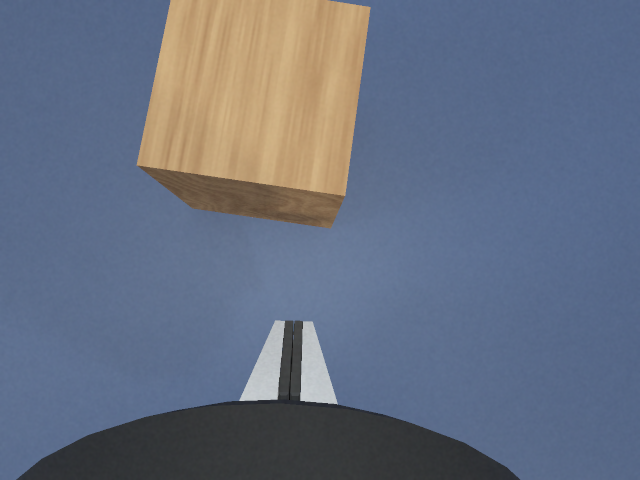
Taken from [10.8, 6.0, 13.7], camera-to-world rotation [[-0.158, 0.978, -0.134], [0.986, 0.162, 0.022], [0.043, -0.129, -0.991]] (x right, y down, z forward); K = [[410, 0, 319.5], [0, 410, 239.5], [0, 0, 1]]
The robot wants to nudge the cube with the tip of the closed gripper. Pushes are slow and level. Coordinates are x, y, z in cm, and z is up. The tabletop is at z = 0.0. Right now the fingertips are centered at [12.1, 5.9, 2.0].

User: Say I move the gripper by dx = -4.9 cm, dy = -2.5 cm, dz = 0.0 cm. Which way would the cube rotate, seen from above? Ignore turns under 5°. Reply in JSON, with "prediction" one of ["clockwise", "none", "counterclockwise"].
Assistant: {"prediction": "clockwise"}
